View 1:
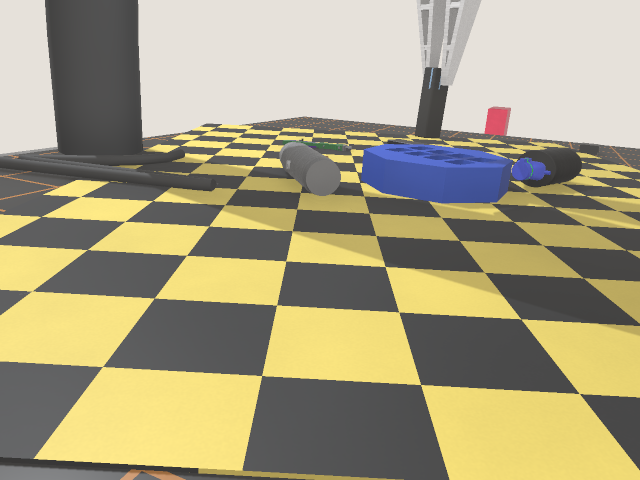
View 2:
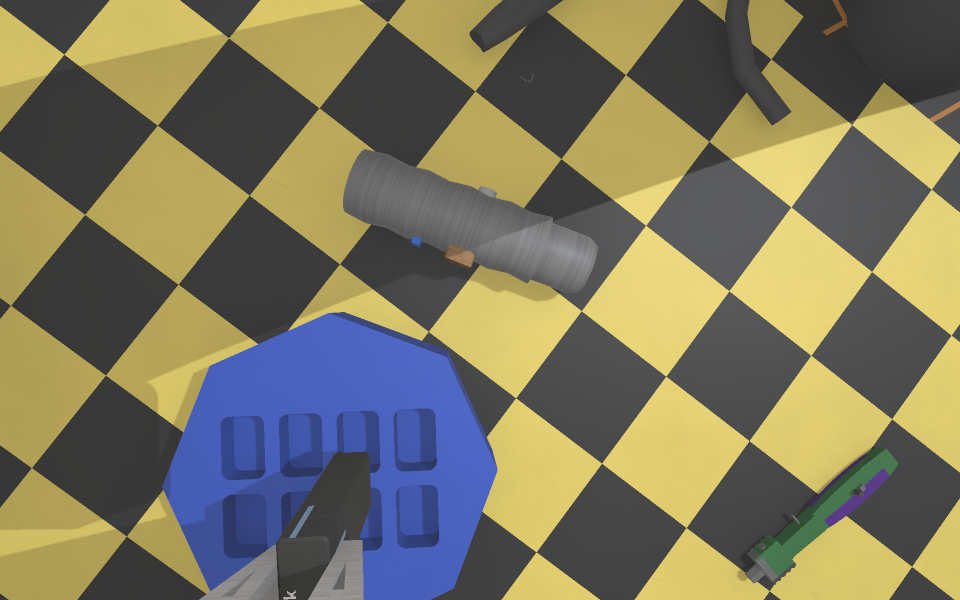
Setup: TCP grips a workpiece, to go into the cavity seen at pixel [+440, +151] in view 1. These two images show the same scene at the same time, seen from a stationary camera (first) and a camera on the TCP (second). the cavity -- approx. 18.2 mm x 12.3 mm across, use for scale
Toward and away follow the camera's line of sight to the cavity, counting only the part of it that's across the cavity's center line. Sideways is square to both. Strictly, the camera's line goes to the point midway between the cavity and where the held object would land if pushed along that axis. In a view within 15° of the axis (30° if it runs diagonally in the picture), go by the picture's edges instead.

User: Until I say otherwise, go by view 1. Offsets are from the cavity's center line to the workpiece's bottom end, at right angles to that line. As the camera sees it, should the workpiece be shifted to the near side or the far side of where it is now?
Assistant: the far side
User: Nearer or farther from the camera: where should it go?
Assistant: farther
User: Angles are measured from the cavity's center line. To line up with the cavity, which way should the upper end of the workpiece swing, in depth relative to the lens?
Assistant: Toward the lens
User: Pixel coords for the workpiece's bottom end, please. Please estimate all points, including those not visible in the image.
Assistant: (427, 137)
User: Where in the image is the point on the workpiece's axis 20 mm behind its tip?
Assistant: (432, 106)
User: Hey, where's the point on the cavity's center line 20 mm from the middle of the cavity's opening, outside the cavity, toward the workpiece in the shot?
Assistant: (444, 121)
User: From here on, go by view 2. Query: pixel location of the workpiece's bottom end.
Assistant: (352, 479)
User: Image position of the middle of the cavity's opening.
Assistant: (360, 519)
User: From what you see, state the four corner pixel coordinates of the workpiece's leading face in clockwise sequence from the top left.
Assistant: (335, 454), (367, 452), (369, 504), (337, 506)
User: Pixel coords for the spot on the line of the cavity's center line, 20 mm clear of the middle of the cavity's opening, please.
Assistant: (345, 555)
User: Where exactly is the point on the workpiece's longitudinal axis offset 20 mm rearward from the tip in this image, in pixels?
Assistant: (334, 516)
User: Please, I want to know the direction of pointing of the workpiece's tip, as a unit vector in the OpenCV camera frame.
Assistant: [-0.05, -0.05, 1.00]
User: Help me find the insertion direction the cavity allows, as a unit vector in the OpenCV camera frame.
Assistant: [-0.05, 0.01, 1.00]
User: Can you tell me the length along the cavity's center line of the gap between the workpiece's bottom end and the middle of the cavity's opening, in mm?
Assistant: 10
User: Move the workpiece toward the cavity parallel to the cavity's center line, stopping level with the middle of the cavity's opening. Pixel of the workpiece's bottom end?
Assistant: (360, 467)
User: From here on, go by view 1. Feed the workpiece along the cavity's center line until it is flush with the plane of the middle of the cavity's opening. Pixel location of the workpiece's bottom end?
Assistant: (425, 152)
